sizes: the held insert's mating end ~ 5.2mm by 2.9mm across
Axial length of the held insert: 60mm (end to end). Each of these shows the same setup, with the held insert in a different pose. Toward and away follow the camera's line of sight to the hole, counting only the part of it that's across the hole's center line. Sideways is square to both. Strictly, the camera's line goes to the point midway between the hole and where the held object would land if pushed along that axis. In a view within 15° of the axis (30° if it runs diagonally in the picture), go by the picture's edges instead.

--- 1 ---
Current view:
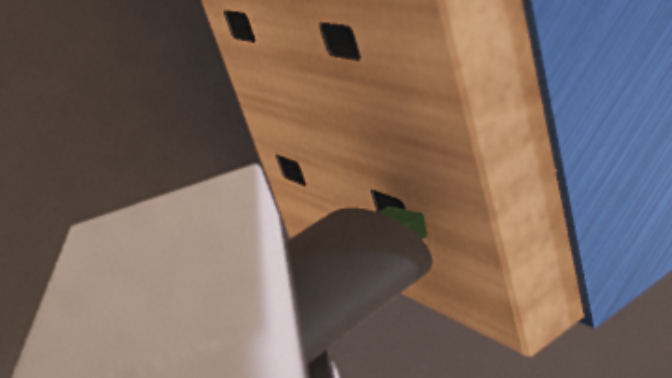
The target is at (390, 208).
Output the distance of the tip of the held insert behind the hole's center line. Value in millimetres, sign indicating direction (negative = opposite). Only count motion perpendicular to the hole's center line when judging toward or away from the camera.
-3

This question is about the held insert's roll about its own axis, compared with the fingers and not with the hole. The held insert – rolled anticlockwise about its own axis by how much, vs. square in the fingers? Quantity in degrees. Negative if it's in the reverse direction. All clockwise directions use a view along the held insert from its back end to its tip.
-1

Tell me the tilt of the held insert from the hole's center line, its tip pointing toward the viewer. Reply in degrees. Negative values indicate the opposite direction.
-13

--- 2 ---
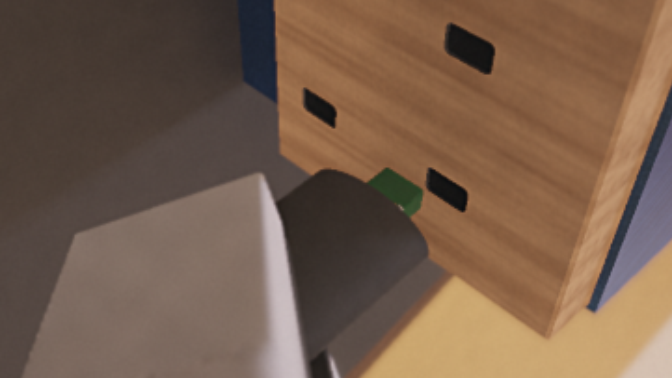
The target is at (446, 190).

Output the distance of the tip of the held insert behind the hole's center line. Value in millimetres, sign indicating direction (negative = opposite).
-8

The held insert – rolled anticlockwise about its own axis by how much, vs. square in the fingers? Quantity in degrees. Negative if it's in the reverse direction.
-26

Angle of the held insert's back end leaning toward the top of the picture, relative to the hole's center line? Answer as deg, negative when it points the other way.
-2

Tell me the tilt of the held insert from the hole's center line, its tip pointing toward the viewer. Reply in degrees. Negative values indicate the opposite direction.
-2

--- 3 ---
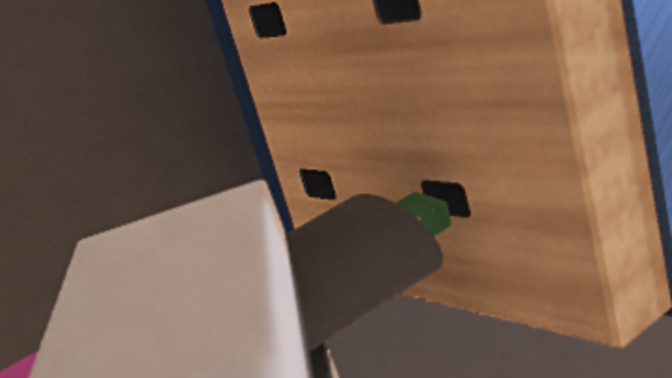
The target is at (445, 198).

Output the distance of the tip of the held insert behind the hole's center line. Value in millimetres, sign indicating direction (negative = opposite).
1

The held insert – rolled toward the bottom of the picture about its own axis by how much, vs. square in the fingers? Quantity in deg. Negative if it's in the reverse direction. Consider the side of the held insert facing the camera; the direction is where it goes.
-1

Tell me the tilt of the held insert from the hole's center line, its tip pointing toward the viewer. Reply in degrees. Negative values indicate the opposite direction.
7

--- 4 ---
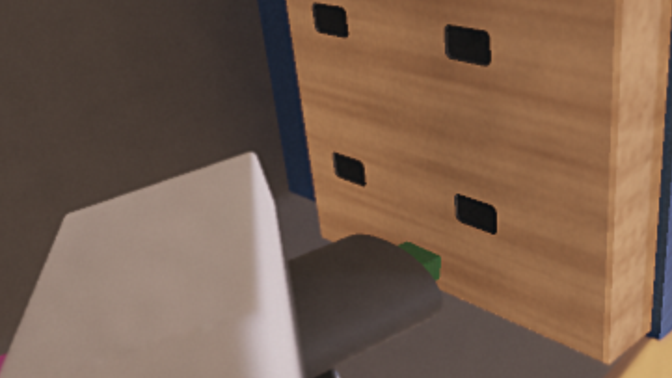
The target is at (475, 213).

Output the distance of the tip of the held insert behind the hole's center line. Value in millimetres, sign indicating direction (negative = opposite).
-1

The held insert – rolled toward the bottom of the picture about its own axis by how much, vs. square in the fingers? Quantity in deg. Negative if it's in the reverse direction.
8

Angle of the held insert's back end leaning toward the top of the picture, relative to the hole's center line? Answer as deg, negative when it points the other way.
6

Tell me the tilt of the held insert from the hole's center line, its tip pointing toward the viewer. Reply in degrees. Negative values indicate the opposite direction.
-5
